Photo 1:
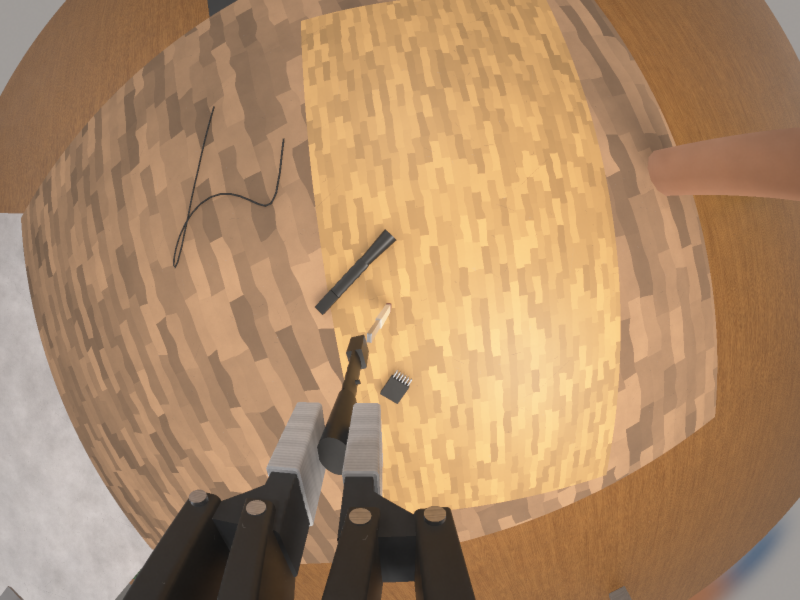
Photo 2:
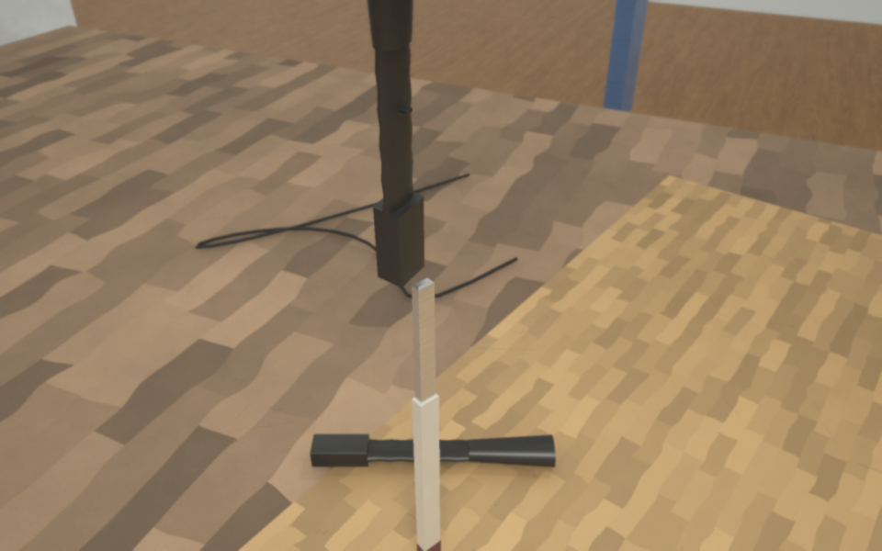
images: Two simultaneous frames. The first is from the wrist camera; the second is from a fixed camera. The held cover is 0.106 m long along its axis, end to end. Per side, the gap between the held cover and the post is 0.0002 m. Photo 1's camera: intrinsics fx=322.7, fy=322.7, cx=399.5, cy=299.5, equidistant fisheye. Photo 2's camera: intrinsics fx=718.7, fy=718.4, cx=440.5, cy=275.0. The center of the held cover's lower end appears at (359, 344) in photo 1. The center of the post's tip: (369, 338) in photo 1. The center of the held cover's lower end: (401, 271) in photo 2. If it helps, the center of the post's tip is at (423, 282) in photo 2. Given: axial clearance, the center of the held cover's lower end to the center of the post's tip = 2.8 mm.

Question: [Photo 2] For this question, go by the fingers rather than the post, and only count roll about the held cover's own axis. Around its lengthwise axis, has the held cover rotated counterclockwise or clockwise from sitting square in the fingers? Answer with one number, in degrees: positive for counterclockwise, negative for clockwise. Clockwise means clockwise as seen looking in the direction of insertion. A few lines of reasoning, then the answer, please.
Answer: Across its leading end, its midline runs from (389, 266) to (413, 277)
Square in the fingers, that would run from (391, 264) to (411, 279)
So it's rolled about 12° counterclockwise
=> 12
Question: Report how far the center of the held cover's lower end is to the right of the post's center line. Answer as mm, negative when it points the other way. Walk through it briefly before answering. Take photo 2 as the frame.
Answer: Leading end at (401, 271), post at (423, 282)
Gap along the axis ≈ 2.8 mm
Pushed straight on, it lands at (401, 279)
Its miss has a component of 21.3 px left
Scale that way ≈ 3.46 px/mm
Offset = 21.3 / 3.46 = 6.2 mm
=> -6.2
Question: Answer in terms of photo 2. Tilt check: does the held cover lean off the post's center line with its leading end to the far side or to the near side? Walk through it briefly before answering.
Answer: Leading end at (401, 271)
50 mm back along its center line: (395, 116)
If it were straight, that would be at (394, 104)
The difference has a component of 9.7 px to the near side
At about 1.5 px/mm, that's 9.7 / 1.5 = 6.5 mm
Its rear end leans asin(6.5 / 50) = 7° that way, so its leading end points to the far side
=> Far side
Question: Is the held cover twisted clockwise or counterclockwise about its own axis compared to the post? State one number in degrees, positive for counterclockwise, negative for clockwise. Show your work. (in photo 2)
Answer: Across its leading end, its midline runs from (389, 266) to (413, 277)
Matched to the post, that would run from (392, 264) to (410, 279)
So it's rolled about 16° counterclockwise
=> 16
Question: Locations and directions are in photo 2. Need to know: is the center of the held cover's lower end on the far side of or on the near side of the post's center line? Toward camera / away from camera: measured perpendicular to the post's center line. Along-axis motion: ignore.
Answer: Far side
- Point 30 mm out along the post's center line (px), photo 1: (360, 352)
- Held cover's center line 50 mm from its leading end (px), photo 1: (351, 380)
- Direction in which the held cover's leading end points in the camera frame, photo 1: [-0.04, -0.21, 0.98]
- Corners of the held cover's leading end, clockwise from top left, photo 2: (376, 277), (400, 255), (425, 266), (401, 288)
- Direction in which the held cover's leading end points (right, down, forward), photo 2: [-0.01, 0.75, 0.66]
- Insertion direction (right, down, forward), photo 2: [0.00, 0.83, 0.56]
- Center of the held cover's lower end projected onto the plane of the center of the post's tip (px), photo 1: (360, 343)
